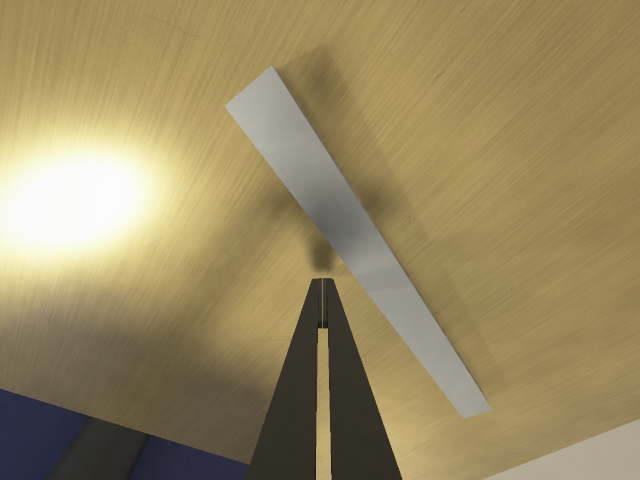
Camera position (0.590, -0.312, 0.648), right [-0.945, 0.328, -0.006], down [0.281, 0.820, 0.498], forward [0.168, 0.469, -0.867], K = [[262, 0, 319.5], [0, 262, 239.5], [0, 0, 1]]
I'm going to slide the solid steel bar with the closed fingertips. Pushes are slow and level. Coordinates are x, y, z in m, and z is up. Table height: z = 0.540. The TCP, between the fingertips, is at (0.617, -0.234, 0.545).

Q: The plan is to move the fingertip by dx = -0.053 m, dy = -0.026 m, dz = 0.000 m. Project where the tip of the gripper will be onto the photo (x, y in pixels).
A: (423, 201)

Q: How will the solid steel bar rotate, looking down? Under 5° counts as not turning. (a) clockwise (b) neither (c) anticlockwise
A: a

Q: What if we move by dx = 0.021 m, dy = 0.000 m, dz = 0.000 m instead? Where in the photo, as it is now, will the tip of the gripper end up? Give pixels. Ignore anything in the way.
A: (282, 291)

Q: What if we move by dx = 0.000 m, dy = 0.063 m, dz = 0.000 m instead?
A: (356, 358)
